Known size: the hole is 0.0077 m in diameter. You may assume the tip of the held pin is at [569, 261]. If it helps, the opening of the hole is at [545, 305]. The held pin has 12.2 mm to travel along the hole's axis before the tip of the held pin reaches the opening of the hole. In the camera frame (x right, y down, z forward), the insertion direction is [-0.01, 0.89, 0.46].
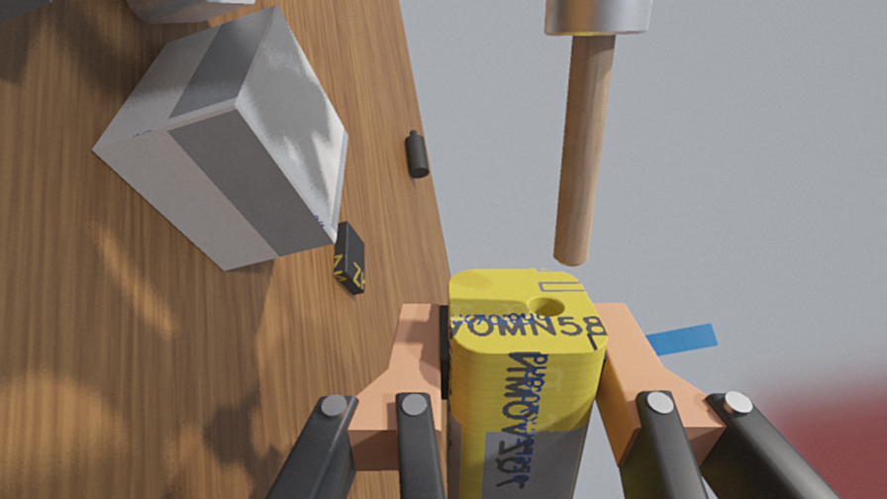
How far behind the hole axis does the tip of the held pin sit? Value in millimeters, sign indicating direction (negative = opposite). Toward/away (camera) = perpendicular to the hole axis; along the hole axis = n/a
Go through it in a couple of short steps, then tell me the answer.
Tip at [569, 261], hole at [545, 305]
Gap along the axis ≈ 12.2 mm
Pushed straight in, it lands at [562, 309]
Its miss has a component of 1.1 px toward the viewer
Scale that way ≈ 2.49 px/mm
Offset = 1.1 / 2.49 = 0.4 mm
Answer: -0.4

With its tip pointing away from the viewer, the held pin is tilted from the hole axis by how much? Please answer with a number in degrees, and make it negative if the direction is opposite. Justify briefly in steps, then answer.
If it were straight, the held pin would be seen about 62° from end-on
It's seen about 64° from end-on
Its rear end leans 64 - 62 = 2° away from the viewer, so its tip points toward the viewer
Answer: -2

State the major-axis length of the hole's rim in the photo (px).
35

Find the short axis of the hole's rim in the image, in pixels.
19

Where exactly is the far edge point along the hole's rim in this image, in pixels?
[547, 296]

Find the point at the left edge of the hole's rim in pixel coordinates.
[528, 302]

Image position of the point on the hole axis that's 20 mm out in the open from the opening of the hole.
[556, 223]

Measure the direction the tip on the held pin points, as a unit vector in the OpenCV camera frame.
[0.02, 0.90, 0.43]
